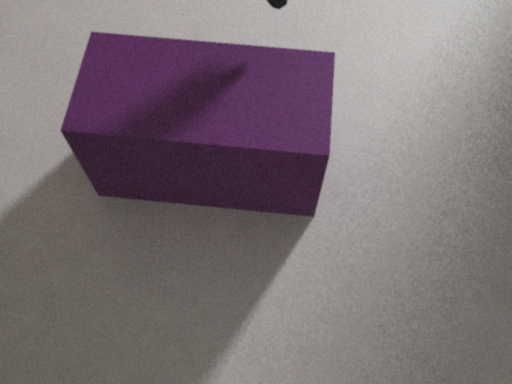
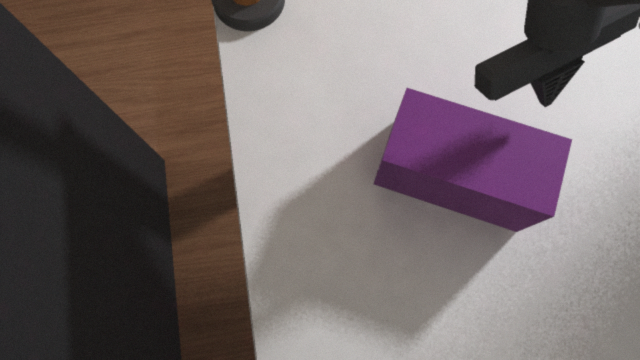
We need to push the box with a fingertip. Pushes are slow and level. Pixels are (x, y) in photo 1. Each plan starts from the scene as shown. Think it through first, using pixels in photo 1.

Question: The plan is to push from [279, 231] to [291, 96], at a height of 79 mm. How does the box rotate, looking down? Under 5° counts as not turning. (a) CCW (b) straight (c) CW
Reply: Center of mass: [208, 129]
Looking along the push, its line passes 56 mm right of the center of mass.
Pushing on the right turns it counterclockwise.
Answer: a

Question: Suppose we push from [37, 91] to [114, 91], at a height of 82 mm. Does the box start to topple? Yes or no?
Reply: Center of mass: [208, 129]
The push is 82 mm up, and the edge of the base is 82 mm past the center of mass.
Tipping takes table friction over about 1.0, and most tables have less.
Answer: No
